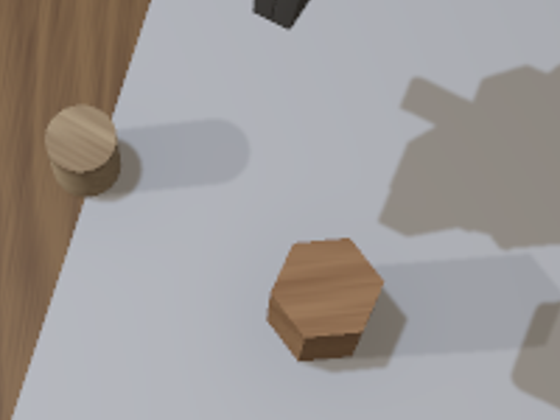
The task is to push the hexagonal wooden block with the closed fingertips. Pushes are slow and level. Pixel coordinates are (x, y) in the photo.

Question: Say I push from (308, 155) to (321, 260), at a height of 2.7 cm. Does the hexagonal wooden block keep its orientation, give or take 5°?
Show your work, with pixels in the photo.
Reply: In the photo, it goes mostly down.
The center of mass is at (323, 301). Projected to the push's height, it's at (325, 293).
The push's line passes through the center of mass.
Pushing down, through the center of mass, slides it with almost no turn.
Answer: Yes.
